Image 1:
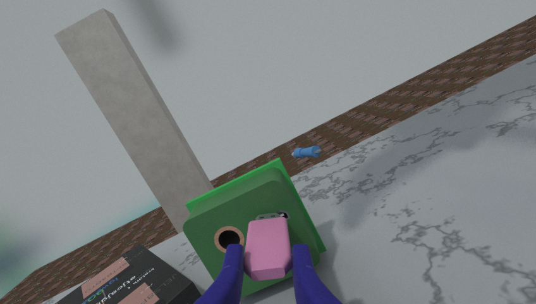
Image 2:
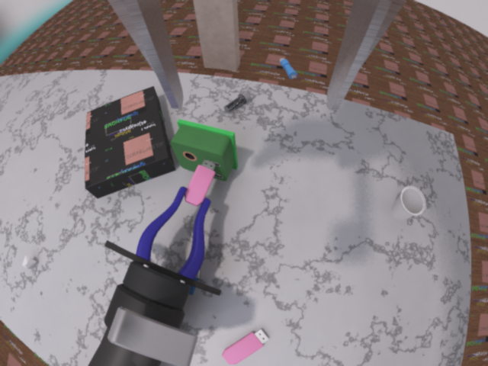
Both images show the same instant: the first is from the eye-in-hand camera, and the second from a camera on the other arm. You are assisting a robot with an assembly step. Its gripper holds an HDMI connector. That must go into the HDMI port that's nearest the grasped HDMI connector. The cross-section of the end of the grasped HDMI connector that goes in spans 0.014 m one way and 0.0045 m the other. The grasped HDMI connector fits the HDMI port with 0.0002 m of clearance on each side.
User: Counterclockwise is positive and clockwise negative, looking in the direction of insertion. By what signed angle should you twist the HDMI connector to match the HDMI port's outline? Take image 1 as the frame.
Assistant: +18.9°

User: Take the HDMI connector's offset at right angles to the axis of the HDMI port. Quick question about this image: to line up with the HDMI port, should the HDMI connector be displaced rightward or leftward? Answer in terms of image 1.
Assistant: It should be displaced rightward.

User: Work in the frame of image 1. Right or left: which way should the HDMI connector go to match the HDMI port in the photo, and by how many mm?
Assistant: Right, 3.9 mm

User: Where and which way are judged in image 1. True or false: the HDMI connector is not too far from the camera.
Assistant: True

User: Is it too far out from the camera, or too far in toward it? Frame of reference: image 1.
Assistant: Too far in toward the camera, 2.3 mm.

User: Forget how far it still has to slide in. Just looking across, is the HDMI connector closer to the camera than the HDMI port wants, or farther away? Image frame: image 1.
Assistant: closer
